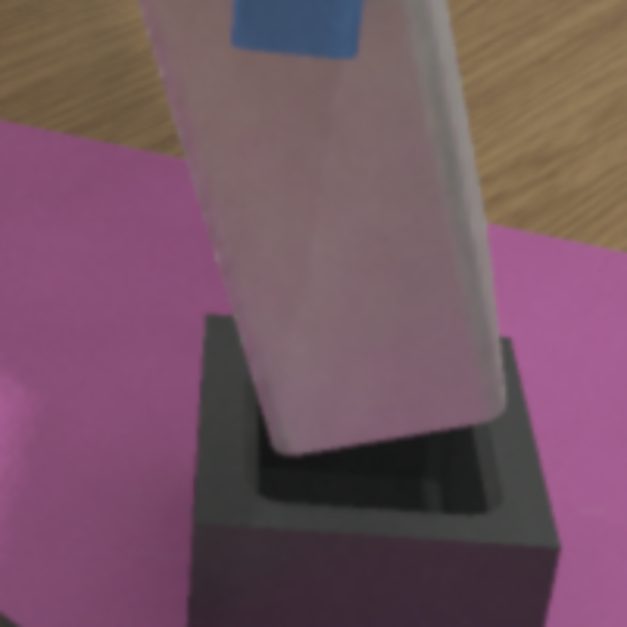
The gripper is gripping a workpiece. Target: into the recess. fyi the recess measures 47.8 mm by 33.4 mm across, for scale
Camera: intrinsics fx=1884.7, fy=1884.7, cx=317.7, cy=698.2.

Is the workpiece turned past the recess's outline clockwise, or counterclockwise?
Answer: clockwise
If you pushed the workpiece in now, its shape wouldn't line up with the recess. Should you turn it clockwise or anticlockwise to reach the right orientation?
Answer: Turn it anticlockwise.
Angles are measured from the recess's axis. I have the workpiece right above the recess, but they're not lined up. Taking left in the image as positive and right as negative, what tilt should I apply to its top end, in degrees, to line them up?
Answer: -17°
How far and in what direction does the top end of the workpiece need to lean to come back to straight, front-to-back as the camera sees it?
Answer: 12° away from the camera
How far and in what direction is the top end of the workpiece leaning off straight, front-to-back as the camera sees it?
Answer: 12° toward the camera
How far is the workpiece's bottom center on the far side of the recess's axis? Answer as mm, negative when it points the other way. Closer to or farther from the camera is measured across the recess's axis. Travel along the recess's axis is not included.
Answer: -8.1
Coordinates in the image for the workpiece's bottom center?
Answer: (384, 334)
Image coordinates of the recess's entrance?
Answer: (368, 420)
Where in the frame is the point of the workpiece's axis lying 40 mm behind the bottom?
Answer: (325, 82)
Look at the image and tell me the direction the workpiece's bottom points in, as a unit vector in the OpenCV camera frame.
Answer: [0.21, 0.66, 0.72]
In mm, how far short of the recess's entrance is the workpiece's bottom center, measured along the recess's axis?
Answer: 18.4 mm
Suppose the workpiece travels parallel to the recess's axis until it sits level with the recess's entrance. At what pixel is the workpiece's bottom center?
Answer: (370, 446)
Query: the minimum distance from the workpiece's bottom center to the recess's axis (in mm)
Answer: 8.1 mm
